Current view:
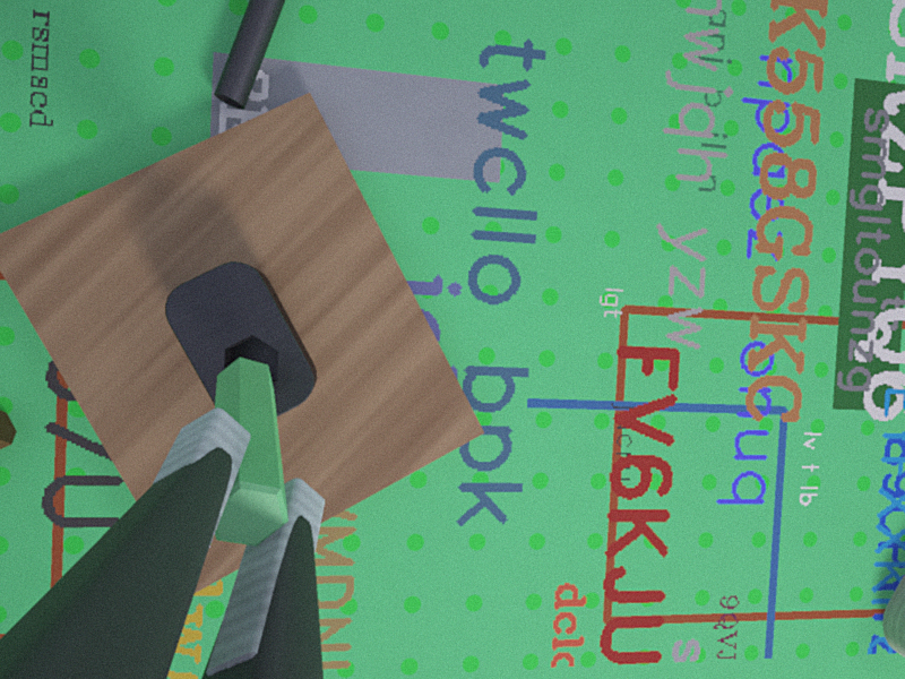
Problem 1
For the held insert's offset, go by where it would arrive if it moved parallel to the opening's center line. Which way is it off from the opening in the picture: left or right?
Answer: Right
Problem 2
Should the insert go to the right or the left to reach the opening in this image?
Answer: The left
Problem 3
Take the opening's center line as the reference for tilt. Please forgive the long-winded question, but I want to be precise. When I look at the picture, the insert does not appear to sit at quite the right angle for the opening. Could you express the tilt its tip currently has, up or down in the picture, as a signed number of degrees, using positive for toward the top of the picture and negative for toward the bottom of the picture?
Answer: +19°
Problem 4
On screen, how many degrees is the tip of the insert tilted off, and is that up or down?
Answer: 19°, up
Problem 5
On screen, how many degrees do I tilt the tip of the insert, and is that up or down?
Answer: 19°, down
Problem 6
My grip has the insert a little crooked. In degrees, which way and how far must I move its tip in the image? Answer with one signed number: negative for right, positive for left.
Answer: -9°
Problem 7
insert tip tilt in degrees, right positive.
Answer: -9
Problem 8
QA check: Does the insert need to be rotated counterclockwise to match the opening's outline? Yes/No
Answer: No
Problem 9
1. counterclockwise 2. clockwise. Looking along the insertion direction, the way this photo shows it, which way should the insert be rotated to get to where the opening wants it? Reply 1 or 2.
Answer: 2
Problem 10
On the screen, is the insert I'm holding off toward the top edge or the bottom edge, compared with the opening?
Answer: bottom
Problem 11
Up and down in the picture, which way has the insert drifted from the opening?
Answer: Down
